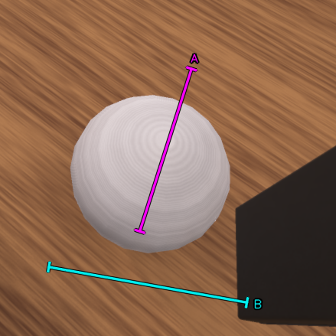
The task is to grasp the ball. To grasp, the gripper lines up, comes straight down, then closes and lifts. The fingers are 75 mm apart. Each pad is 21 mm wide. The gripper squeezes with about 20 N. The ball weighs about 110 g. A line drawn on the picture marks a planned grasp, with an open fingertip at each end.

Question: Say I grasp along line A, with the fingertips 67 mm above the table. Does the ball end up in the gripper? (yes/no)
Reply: no
